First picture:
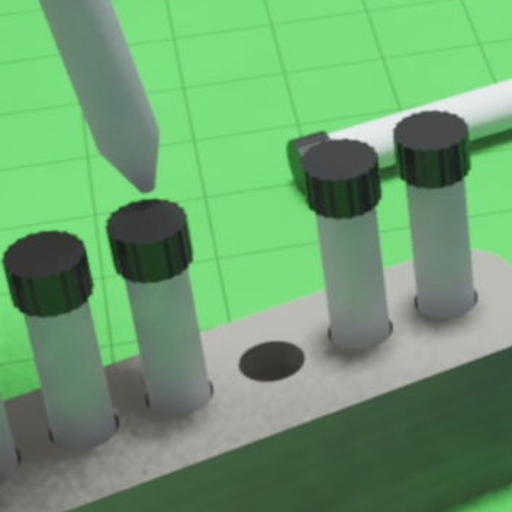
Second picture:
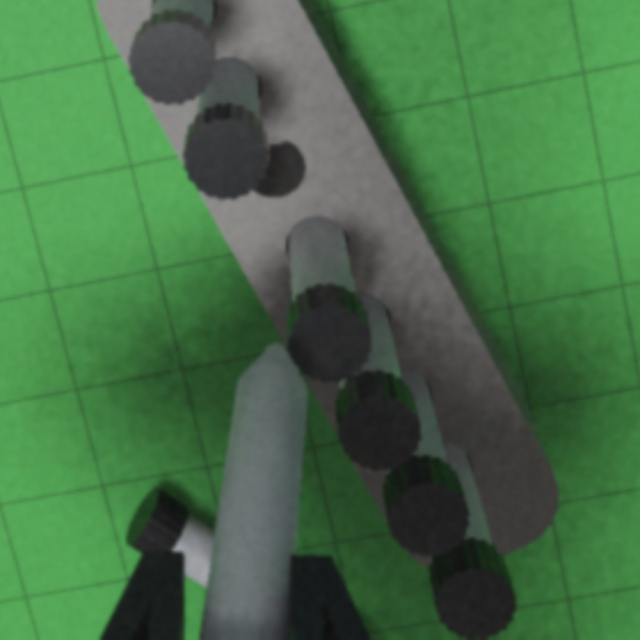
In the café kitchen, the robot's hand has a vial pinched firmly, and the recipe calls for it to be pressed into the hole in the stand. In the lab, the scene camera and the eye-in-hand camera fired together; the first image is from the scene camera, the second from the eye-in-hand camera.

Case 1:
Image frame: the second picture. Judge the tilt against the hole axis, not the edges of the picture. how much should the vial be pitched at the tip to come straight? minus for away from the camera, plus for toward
-10.5°

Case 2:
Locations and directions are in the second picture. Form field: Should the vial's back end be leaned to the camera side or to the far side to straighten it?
The back end should be leaned 10.5° to the camera side.
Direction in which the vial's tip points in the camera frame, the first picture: [0.19, 0.82, 0.53]
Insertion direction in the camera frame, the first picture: [0.00, 0.79, 0.61]
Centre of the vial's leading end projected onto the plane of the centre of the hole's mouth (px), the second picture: (272, 249)
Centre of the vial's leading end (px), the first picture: (147, 189)
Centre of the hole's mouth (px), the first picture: (271, 361)
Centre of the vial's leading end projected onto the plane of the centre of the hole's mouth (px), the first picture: (181, 364)
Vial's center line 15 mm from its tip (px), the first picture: (113, 99)
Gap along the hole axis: 32.8 mm
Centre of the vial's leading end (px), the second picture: (277, 350)
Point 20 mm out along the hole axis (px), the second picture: (276, 217)
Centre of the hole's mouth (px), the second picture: (273, 167)
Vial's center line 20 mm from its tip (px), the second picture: (264, 457)
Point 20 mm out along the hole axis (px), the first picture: (255, 257)

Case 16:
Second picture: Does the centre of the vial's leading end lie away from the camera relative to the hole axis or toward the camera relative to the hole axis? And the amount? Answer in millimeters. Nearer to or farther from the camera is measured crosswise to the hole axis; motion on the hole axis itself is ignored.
14.0 mm away
